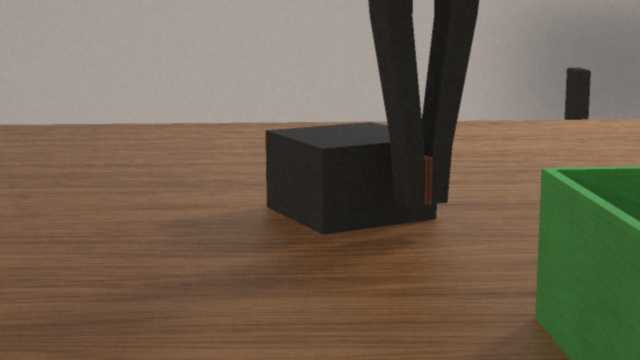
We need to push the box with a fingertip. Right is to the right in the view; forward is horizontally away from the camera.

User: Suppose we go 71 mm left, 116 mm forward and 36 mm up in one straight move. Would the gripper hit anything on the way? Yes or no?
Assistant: Yes
